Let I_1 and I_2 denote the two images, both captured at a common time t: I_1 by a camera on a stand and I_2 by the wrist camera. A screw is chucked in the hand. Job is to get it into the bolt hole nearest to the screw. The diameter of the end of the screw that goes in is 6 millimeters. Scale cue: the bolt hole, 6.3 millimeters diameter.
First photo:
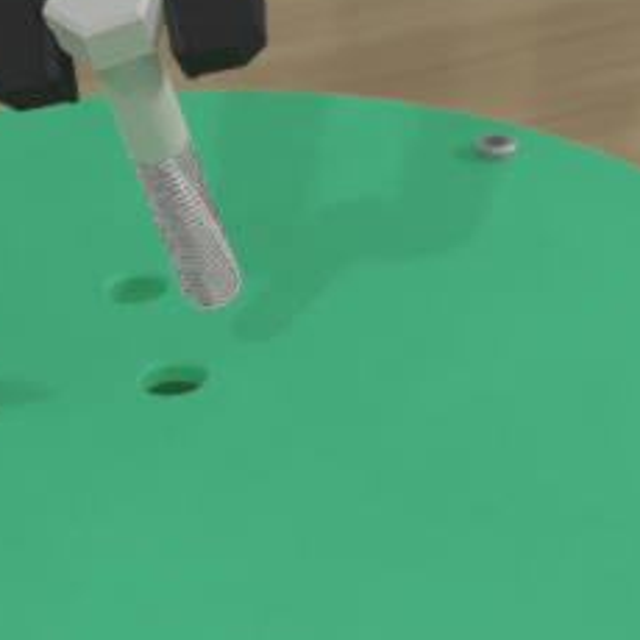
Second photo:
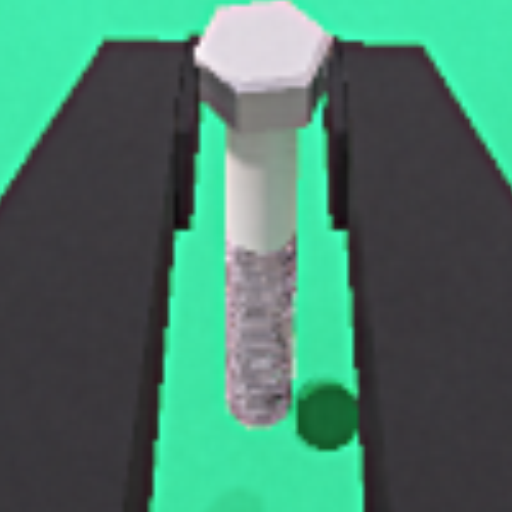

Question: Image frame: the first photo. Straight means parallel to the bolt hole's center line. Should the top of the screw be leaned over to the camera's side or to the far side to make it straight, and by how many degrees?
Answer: To the far side, 24 degrees.
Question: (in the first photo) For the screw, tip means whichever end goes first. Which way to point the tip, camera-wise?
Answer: Toward the camera.
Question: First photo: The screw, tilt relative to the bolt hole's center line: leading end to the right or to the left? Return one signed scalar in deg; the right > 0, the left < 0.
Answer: 10
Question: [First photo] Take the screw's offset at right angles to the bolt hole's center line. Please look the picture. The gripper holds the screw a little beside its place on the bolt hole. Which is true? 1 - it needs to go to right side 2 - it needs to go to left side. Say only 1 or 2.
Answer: 2
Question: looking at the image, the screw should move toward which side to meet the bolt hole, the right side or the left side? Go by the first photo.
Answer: the left side
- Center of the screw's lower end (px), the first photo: (212, 286)
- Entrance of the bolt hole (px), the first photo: (172, 377)
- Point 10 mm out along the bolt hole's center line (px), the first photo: (164, 290)
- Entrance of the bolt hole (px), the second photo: (326, 414)
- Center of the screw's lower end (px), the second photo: (259, 401)
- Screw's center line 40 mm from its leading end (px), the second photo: (263, 78)
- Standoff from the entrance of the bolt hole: 9.7 mm
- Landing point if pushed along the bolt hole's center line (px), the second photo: (276, 426)
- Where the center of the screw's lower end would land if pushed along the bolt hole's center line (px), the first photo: (219, 370)
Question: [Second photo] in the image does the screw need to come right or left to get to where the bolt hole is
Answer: right
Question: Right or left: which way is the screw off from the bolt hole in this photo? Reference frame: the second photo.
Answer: It's off to the left.
